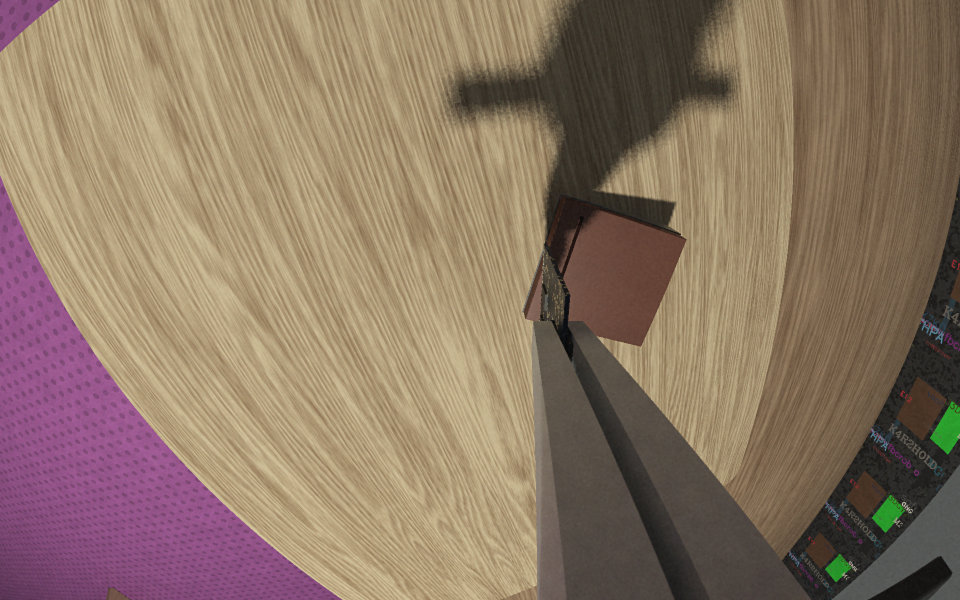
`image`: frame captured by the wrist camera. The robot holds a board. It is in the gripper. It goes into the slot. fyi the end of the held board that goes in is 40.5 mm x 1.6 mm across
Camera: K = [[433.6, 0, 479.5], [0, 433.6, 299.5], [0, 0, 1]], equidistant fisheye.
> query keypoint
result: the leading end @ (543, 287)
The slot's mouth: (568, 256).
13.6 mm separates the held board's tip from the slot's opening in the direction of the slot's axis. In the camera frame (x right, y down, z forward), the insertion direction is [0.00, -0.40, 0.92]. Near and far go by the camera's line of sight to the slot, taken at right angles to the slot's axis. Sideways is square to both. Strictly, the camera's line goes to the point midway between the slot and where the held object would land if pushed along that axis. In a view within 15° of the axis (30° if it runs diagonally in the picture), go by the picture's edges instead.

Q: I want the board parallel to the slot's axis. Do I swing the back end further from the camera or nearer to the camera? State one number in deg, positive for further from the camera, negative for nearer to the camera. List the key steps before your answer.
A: Leading end at (543, 287)
30 mm back along its center line: (551, 314)
If it were straight, that would be at (553, 316)
The difference has a component of 2.7 px nearer to the camera
At about 2.32 px/mm, that's 2.7 / 2.32 = 1.2 mm
Its back end leans asin(1.2 / 30) = 2° that way, so its leading end points further from the camera
=> 2

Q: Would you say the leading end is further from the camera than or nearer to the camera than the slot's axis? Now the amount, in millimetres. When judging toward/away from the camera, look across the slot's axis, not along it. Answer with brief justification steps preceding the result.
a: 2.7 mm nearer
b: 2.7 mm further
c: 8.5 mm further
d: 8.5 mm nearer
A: Leading end at (543, 287), slot at (568, 256)
Gap along the axis ≈ 13.6 mm
Pushed straight in, it lands at (539, 276)
Its miss has a component of 5.3 px further from the camera
Scale that way ≈ 1.97 px/mm
Offset = 5.3 / 1.97 = 2.7 mm
=> b

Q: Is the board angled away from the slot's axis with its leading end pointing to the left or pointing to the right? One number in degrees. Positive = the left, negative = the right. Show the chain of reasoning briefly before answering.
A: Leading end at (543, 287)
30 mm back along its center line: (551, 314)
If it were straight, that would be at (553, 316)
The difference has a component of 1.3 px to the left
At about 2.6 px/mm, that's 1.3 / 2.6 = 0.5 mm
Its back end leans asin(0.5 / 30) = 1° that way, so its leading end points to the right
=> -1

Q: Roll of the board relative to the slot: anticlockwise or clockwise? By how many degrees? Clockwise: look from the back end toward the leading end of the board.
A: Anticlockwise, 15°
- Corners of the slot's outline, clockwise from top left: (580, 215), (584, 216), (556, 295), (553, 294)
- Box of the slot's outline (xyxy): [553, 215, 584, 295]
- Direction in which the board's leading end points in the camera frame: [0.03, -0.37, 0.93]
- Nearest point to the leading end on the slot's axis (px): (574, 266)
